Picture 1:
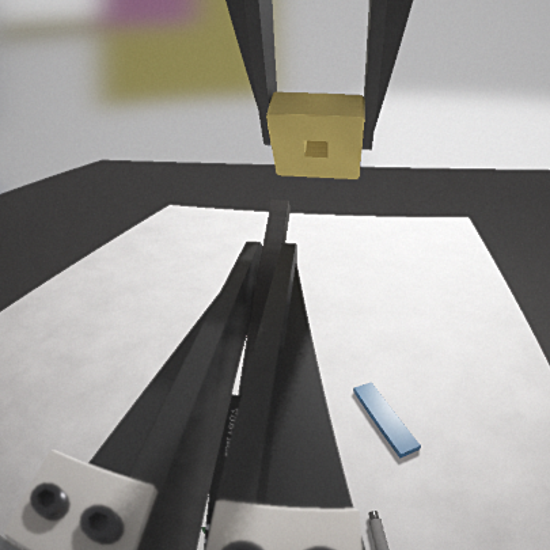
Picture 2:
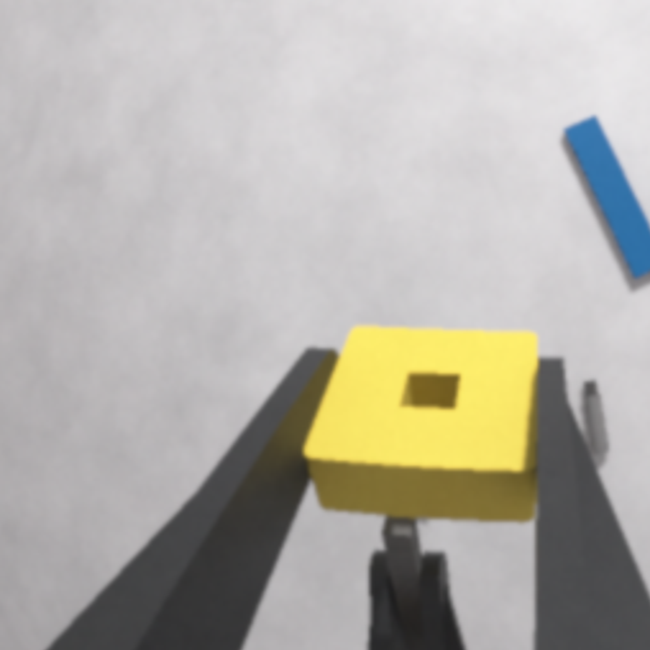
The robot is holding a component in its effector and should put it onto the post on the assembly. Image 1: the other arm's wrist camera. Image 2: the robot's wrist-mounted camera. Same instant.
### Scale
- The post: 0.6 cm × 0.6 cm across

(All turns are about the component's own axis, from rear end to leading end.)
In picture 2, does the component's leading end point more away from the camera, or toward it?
away
